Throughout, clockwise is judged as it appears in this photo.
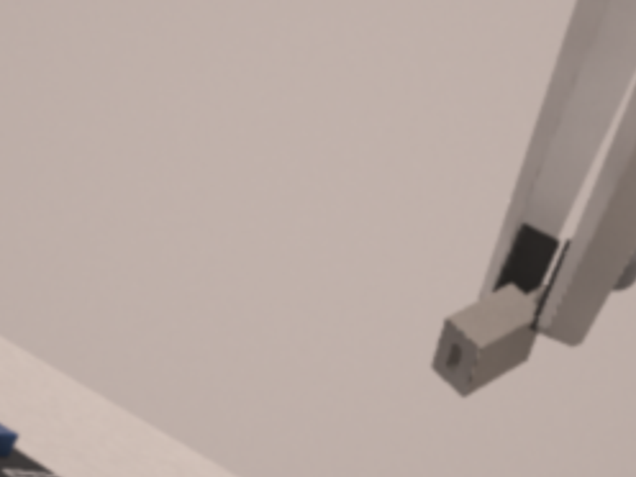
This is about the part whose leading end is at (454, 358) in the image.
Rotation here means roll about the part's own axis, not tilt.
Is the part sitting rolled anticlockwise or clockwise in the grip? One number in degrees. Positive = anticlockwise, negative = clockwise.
-23
